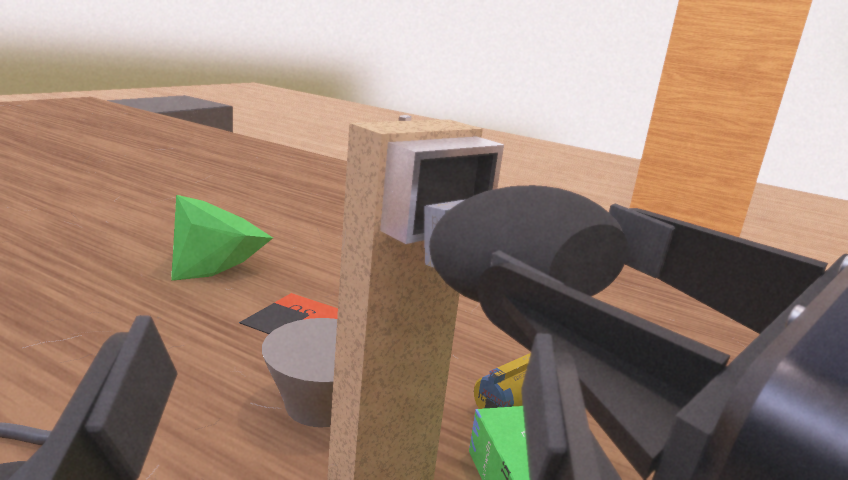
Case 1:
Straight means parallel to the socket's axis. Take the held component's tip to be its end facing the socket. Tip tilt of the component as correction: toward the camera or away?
As correction, the tip should be tilted 6° toward the camera.
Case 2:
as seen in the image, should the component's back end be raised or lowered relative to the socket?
it should be lowered.
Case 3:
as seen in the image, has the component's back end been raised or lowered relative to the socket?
it's been raised.
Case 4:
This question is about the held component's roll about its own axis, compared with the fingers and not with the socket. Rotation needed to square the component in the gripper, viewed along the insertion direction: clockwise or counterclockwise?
Counterclockwise
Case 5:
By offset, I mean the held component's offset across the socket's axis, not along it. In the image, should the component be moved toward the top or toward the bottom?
Top
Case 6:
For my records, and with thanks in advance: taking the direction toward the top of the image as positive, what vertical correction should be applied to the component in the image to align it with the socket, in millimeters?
+10.4 mm
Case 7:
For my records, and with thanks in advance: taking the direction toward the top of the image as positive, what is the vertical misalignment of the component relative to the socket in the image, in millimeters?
-10.4 mm
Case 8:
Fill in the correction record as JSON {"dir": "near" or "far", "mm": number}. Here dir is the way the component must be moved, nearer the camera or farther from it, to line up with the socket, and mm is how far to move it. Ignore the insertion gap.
{"dir": "near", "mm": 3.6}
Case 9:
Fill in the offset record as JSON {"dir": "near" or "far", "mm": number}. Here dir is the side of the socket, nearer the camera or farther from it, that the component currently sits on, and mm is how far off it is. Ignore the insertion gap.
{"dir": "far", "mm": 3.6}
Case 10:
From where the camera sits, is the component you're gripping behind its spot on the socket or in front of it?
Behind
